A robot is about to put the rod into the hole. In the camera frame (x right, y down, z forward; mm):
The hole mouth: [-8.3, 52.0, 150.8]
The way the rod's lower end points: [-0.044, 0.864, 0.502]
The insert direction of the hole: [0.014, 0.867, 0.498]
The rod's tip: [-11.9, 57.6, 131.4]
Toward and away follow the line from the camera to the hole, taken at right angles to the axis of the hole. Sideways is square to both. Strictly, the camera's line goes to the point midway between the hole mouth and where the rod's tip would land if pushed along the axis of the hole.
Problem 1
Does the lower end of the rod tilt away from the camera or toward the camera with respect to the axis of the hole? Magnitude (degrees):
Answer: Away, 0.7°
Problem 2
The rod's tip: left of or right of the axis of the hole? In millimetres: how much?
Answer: Left, 5.9 mm
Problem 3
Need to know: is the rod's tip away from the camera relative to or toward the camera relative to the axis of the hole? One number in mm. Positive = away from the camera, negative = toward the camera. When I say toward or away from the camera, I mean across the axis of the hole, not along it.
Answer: -19.0
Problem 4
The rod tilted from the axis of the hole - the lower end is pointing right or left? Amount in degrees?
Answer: Left, 3.2°
